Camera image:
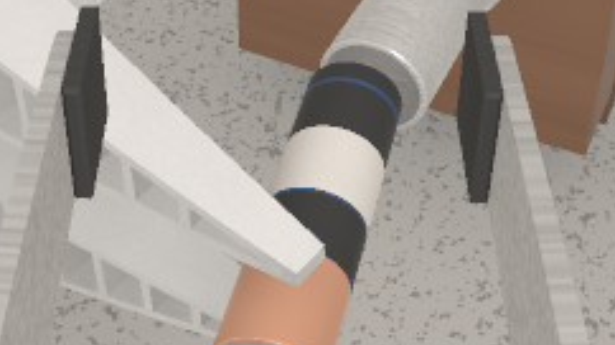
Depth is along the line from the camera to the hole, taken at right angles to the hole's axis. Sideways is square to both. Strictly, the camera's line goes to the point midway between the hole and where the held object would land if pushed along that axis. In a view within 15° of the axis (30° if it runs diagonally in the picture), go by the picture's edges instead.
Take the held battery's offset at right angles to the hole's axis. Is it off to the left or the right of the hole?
left
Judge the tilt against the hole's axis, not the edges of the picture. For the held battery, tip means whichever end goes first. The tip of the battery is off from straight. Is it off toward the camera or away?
away
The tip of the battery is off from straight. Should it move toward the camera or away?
toward
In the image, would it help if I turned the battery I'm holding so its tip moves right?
Yes
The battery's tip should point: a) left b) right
b
